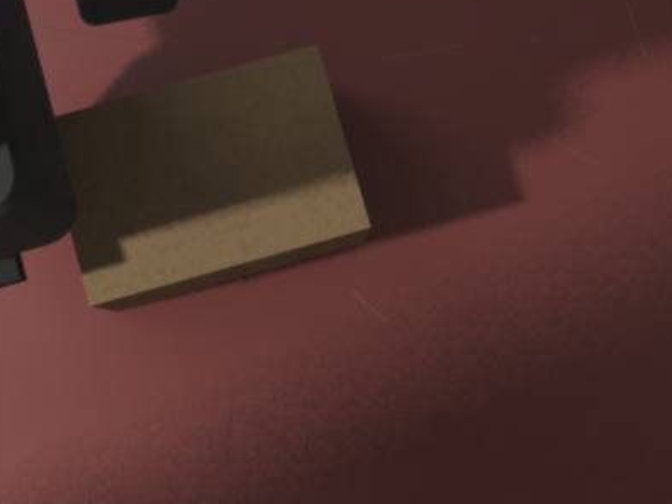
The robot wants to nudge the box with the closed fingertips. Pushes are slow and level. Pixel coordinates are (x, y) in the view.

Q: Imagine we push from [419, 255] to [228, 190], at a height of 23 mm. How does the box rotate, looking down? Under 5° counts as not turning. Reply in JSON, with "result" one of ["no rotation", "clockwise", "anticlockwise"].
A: {"result": "no rotation"}
